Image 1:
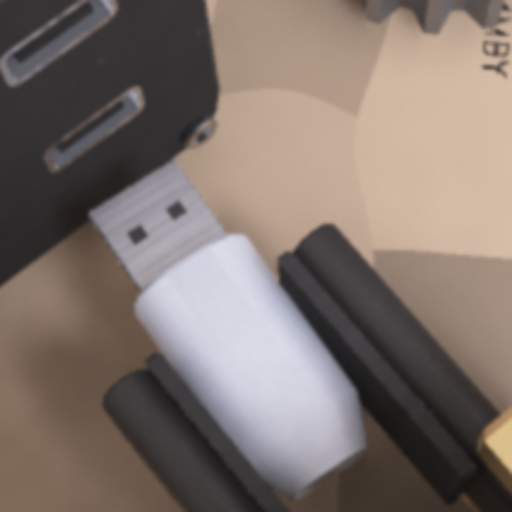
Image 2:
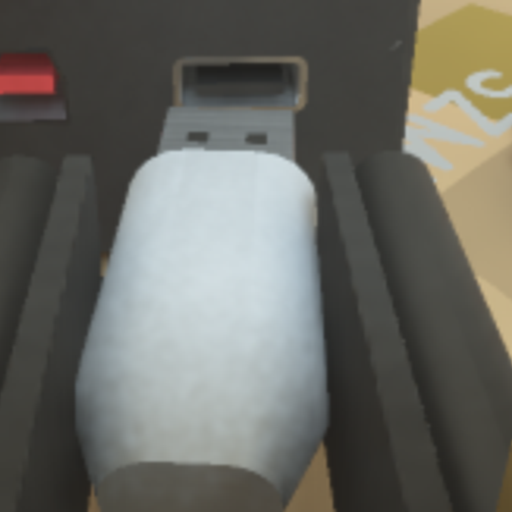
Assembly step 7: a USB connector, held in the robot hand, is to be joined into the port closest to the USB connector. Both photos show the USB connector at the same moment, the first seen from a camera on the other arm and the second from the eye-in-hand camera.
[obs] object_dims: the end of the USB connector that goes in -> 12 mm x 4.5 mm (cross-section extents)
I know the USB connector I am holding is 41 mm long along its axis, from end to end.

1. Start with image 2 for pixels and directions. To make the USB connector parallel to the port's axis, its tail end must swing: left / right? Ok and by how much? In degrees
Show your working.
Tip at (230, 127)
30 mm back along its center line: (205, 356)
If it were straight, that would be at (244, 356)
The difference has a component of 38.8 px left
At about 15.23 px/mm, that's 38.8 / 15.23 = 2.5 mm
Its tail end leans asin(2.5 / 30) = 5° that way, so its tip points right
Final answer: 5° right

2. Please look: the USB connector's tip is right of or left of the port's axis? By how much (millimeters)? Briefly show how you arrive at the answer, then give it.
Tip at (230, 127), port at (240, 85)
Gap along the axis ≈ 9.4 mm
Pushed straight in, it lands at (227, 83)
Its miss has a component of 12.4 px left
Scale that way ≈ 9.36 px/mm
Offset = 12.4 / 9.36 = 1.3 mm
Final answer: 1.3 mm left

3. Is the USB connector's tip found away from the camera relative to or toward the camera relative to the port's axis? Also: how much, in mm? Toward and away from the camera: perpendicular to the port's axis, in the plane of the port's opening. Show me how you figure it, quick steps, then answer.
Image 2: tip at (230, 127), port at (240, 85)
Image 1: tip at (133, 192), port at (94, 129)
Let g be the gap along the axis, d the offset away from image 2's camera, and s the offset to the right in image 2
s ≈ -1.3 mm
In image 2 it looks 4.0 mm out along the axis: 0.46 g + 0.89 d + 0.01 s = 4.0
In image 1 it looks 8.3 mm out along the axis: 0.91 g + 0.42 d + 0.03 s = 8.3
Solving: g = 9.3 mm, d = -0.3 mm
Final answer: 0.3 mm toward
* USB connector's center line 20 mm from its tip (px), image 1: (226, 326)
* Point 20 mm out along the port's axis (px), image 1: (197, 251)
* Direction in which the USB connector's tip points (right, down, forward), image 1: [-0.57, -0.79, 0.22]
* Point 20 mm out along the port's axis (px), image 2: (249, 191)
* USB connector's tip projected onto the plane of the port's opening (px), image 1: (85, 135)
